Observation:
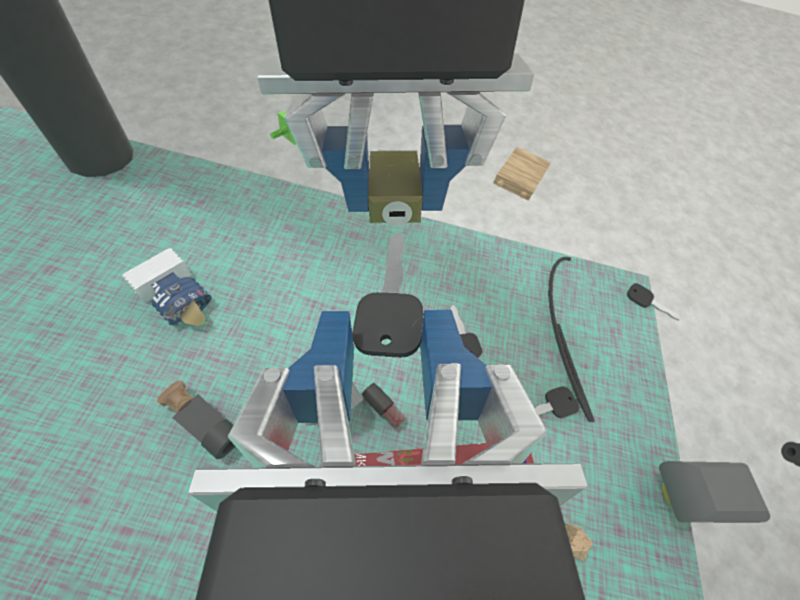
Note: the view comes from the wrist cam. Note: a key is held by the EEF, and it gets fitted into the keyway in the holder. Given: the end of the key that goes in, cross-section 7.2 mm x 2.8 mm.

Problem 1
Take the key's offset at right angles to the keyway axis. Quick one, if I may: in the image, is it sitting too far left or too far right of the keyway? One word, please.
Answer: right

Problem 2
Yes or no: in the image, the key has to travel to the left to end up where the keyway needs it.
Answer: Yes

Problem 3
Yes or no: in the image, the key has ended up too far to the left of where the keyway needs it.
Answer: No

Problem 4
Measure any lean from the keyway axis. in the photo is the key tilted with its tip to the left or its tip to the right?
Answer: right

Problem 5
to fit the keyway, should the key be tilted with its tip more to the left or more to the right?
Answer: left

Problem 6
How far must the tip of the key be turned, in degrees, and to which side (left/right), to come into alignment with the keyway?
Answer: 7.6 degrees, left

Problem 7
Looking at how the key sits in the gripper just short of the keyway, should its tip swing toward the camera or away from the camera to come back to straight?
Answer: Its tip should swing 7.2° away from the camera.

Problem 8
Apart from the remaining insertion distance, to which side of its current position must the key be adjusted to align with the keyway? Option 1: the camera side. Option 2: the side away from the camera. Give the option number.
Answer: 1
